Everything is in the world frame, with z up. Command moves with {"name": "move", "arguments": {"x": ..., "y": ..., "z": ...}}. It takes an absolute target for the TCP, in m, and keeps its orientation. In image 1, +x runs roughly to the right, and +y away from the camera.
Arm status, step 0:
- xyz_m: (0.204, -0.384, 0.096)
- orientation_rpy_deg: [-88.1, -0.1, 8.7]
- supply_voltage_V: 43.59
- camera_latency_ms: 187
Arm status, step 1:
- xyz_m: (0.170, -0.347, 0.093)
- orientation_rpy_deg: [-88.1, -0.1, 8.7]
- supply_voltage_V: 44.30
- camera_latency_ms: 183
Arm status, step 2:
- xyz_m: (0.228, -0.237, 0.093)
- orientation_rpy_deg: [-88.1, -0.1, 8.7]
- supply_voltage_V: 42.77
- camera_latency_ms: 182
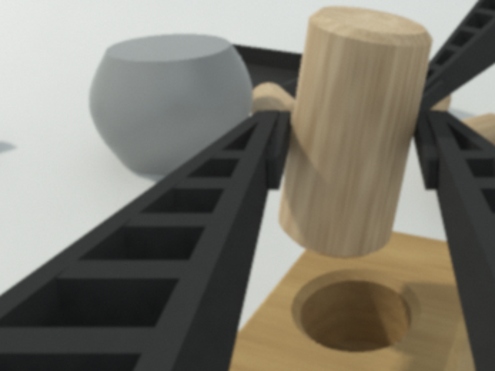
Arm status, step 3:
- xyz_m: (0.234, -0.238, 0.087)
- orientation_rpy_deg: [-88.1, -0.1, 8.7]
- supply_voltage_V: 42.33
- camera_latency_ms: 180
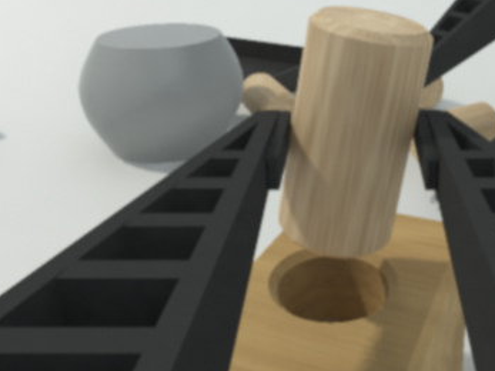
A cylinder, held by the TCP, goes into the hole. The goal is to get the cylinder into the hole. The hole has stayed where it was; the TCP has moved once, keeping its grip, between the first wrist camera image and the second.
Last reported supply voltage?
42.33 V

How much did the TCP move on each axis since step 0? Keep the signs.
(0.030, 0.146, -0.009)
